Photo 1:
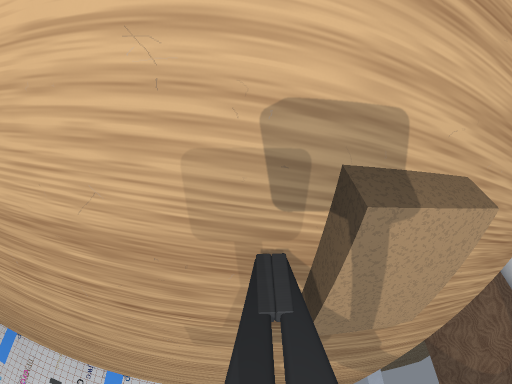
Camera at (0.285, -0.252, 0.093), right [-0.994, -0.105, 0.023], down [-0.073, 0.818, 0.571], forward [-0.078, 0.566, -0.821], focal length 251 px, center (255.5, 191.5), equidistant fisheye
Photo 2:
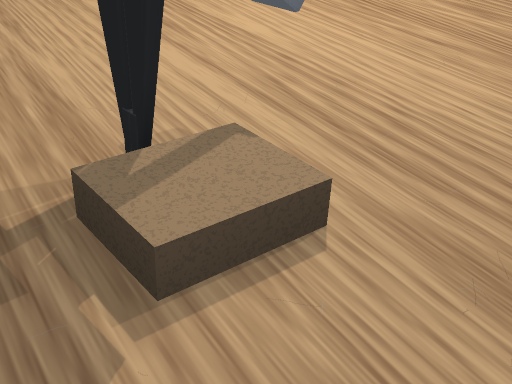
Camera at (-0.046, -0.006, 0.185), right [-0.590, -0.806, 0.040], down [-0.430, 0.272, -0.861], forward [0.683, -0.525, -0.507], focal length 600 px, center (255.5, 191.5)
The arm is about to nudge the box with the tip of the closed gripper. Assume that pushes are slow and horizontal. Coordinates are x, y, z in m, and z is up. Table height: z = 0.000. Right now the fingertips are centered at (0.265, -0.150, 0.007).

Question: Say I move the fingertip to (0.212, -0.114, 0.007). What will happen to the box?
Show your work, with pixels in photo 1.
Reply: The push goes from (270, 259) to (339, 293).
In photo 1, it goes mostly right.
The center of mass is at (391, 265). Projected to the push's height, it's at (386, 255).
The push's line passes below the center of mass.
Pushing right, below the center of mass, turns it counterclockwise.
Answer: It slides, and turns counterclockwise by about 30° (seen from above).

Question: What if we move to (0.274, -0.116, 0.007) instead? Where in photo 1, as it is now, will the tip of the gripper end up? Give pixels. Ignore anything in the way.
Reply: (247, 292)

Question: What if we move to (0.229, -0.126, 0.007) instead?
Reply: (320, 284)

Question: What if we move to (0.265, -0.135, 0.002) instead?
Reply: (266, 268)
